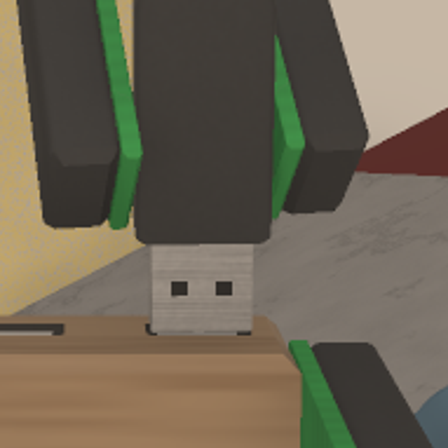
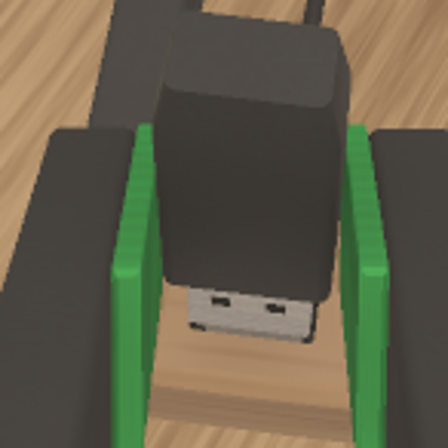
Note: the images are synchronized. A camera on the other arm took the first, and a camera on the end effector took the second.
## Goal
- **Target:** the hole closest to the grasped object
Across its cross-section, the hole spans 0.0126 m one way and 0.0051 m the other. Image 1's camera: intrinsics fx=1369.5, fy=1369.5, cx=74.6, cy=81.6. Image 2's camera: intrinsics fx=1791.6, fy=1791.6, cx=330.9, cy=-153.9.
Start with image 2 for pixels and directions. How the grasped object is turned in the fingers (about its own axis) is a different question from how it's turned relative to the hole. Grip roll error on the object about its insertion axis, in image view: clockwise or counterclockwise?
clockwise
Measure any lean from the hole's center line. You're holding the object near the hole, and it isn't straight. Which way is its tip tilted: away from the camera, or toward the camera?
toward
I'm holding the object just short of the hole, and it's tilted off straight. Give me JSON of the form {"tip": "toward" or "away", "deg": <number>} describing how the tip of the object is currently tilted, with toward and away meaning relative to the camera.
{"tip": "toward", "deg": 8}
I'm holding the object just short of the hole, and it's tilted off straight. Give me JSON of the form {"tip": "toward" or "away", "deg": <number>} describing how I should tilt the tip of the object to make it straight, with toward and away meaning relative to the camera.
{"tip": "away", "deg": 8}
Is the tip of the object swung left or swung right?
It's swung left.
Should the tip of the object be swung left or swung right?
It should be swung right.
